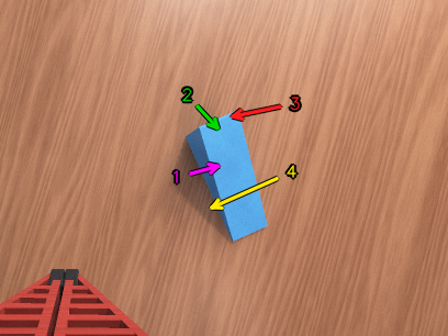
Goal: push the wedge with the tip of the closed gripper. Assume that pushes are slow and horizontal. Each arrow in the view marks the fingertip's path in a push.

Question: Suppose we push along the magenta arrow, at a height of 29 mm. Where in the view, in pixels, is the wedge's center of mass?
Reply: (224, 164)

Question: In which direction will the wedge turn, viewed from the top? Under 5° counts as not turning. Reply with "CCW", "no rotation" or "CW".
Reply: no rotation
